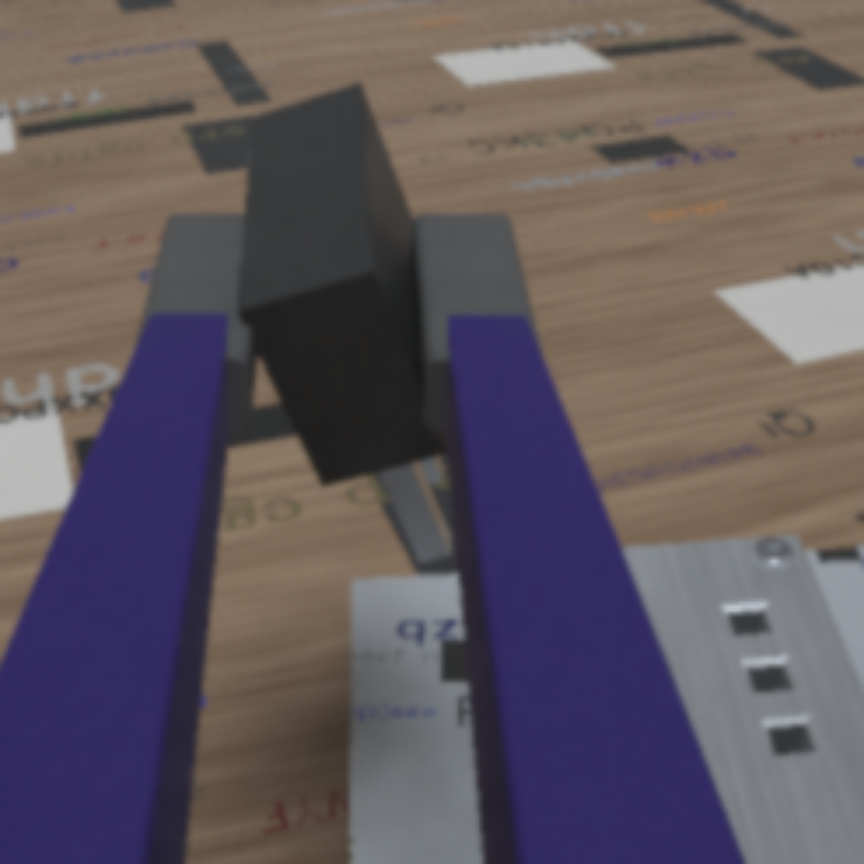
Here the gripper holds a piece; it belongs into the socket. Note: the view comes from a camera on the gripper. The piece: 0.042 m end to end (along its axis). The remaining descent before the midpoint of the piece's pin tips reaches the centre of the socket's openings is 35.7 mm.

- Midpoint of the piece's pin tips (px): [427, 474]
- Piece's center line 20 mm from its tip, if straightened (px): [422, 322]
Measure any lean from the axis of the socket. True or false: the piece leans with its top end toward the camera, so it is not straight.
True
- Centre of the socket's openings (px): [770, 674]
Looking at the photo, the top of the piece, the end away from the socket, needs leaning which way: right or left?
right
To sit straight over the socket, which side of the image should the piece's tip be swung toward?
Left
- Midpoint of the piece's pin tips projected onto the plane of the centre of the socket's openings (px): [432, 699]
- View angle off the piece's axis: 48.6 degrees
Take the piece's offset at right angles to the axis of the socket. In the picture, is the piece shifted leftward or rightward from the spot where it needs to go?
It's shifted leftward.
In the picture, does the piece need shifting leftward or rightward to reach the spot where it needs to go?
It needs shifting rightward.
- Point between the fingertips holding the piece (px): [338, 247]
